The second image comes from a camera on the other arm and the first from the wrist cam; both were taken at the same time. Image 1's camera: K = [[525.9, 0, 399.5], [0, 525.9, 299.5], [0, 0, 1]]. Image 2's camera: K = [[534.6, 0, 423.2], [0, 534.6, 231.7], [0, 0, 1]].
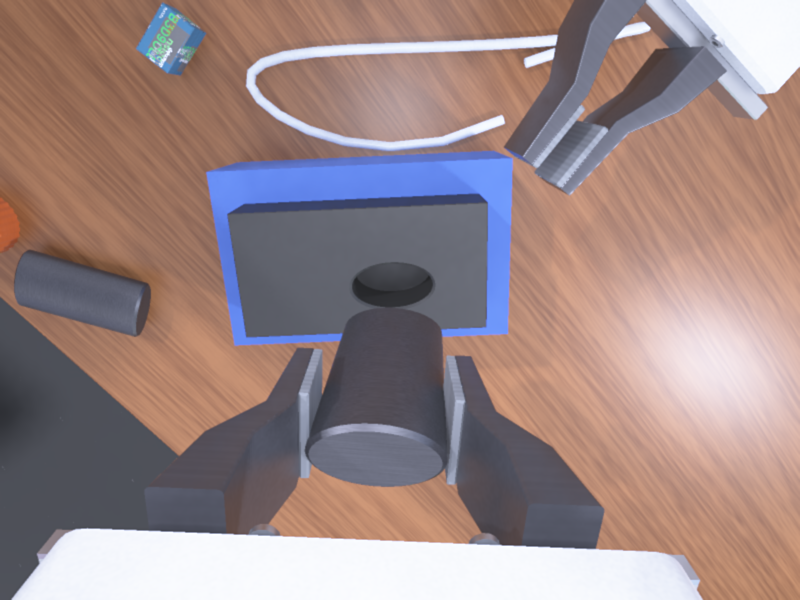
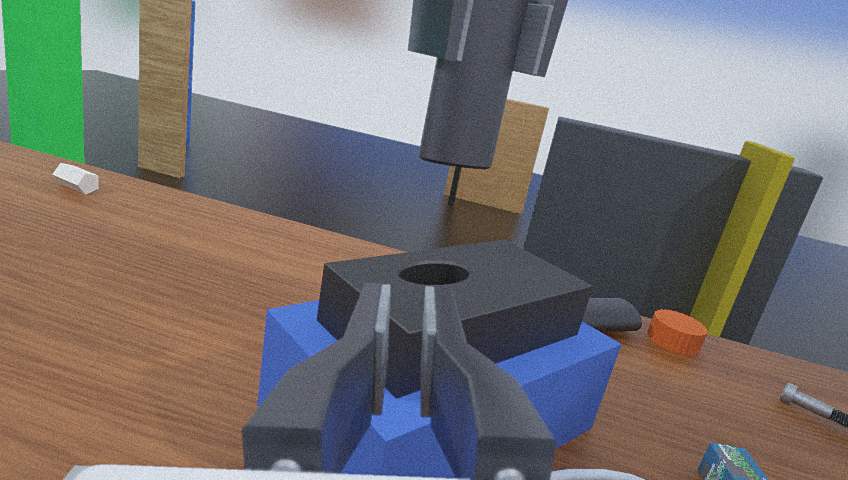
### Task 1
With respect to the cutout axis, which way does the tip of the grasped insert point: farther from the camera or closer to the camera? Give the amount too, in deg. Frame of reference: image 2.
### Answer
5° closer

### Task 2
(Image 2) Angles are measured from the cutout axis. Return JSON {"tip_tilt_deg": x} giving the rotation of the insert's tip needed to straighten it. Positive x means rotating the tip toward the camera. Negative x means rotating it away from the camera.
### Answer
{"tip_tilt_deg": -5}

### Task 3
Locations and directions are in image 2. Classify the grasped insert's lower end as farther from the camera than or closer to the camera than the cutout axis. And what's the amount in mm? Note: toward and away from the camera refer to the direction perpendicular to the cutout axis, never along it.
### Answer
0.0 mm

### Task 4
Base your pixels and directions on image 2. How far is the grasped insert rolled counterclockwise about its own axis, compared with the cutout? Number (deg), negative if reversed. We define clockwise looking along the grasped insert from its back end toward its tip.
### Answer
-6

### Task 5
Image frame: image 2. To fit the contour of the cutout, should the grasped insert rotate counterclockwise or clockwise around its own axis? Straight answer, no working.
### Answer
Counterclockwise
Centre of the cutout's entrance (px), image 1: (392, 286)
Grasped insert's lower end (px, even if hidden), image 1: (393, 330)
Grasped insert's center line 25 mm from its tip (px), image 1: (388, 368)
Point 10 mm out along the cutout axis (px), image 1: (392, 294)
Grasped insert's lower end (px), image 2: (455, 163)
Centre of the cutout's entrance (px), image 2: (435, 272)
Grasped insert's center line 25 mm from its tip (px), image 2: (469, 97)
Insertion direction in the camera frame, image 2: [-0.18, 0.93, 0.33]
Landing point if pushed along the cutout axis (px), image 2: (432, 271)
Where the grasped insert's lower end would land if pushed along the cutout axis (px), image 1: (394, 288)

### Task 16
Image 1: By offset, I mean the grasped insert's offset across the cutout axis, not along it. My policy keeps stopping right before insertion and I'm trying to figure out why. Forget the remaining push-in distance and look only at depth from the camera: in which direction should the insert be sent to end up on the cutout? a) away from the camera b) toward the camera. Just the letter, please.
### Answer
b

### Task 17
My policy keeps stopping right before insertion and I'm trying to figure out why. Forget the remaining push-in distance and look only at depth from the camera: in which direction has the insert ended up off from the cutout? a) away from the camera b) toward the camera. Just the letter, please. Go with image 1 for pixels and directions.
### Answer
a

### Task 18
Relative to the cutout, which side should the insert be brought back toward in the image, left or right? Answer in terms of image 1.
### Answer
Left

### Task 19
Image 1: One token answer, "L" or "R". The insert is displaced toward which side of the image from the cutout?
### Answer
R
